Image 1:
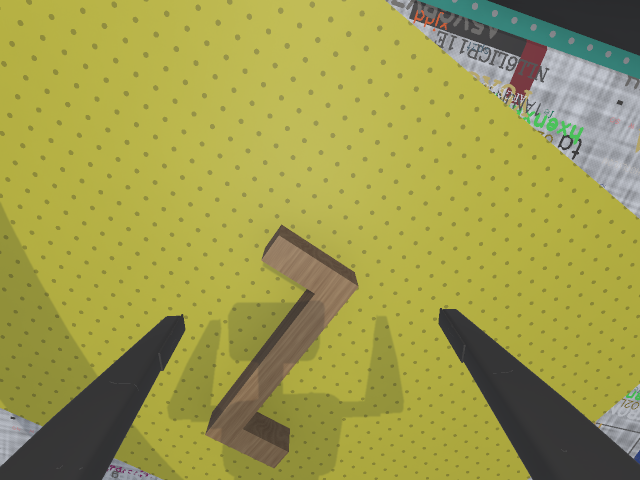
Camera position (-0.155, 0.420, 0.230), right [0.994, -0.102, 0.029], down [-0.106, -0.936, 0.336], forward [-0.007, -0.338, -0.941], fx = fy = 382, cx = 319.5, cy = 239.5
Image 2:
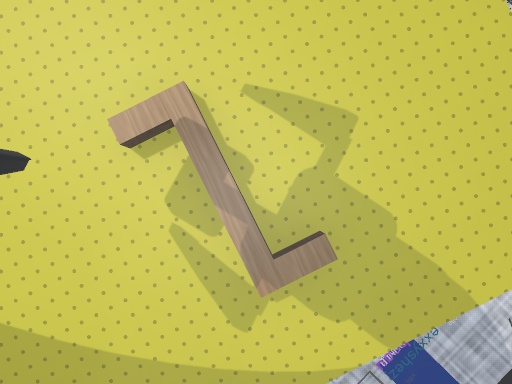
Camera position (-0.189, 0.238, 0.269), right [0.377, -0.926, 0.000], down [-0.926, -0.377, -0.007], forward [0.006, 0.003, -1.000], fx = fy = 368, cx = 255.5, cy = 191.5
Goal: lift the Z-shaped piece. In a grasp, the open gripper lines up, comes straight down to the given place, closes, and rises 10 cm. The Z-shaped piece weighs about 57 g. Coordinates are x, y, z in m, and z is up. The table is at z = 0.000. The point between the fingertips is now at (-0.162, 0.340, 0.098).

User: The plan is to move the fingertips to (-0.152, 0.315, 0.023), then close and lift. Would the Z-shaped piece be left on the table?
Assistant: Yes.

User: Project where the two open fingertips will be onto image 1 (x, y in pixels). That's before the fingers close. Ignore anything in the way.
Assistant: (247, 288) and (414, 284)

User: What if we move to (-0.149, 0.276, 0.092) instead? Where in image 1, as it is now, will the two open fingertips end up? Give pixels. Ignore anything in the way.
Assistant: (247, 429) and (462, 422)

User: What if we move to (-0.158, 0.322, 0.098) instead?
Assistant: (203, 358) and (448, 351)

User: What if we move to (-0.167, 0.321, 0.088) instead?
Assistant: (188, 348) and (419, 342)

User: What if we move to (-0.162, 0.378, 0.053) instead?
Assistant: (195, 201) and (408, 197)
